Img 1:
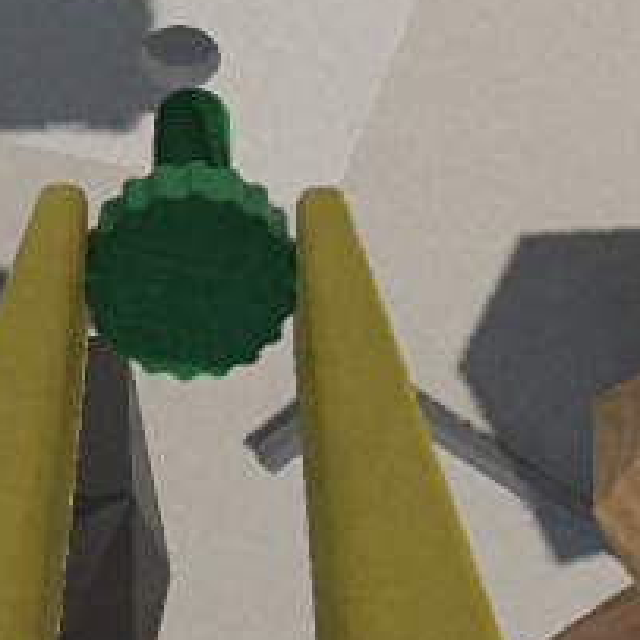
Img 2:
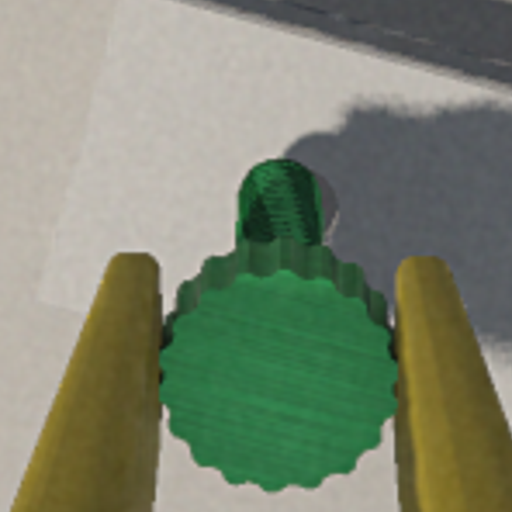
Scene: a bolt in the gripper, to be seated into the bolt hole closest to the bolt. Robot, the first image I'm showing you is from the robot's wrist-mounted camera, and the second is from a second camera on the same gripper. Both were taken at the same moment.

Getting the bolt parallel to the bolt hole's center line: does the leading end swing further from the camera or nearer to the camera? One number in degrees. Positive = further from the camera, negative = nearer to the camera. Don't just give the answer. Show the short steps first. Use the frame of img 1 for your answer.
If it were straight, the bolt would be seen about 39° from end-on
It's seen about 25° from end-on
Its tail end leans 39 - 25 = 14° nearer to the camera, so its leading end points further from the camera
Answer: -14

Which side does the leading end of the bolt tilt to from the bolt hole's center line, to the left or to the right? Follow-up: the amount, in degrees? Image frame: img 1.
0°

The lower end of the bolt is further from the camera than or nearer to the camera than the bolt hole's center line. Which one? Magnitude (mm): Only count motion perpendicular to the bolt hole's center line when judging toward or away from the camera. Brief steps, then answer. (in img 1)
Leading end at (192, 119), bolt hole at (179, 57)
Gap along the axis ≈ 5.2 mm
Pushed straight in, it lands at (193, 78)
Its miss has a component of 20.6 px further from the camera
Scale that way ≈ 9.91 px/mm
Offset = 20.6 / 9.91 = 2.1 mm
Answer: 2.1 mm further
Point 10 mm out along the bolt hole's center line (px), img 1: (176, 137)
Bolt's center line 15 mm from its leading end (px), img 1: (191, 210)
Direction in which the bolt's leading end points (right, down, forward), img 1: [-0.01, -0.34, 0.94]
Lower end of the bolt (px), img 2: (279, 195)
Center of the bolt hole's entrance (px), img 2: (294, 211)
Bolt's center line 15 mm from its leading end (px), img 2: (279, 295)
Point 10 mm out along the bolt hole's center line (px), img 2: (297, 240)
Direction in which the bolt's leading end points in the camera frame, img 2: [0.02, -0.21, 0.98]
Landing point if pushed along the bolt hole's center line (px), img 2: (278, 181)

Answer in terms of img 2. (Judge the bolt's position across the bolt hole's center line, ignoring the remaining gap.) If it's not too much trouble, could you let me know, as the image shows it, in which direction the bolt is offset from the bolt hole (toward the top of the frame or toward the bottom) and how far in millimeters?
Toward the top of the frame, 2.1 mm

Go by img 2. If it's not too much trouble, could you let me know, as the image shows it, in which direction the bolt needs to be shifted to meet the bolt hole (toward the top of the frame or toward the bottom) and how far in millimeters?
Toward the bottom of the frame, 2.1 mm

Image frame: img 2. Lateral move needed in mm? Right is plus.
1.1 mm

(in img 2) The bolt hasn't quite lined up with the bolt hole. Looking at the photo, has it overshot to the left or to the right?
It has overshot to the left.
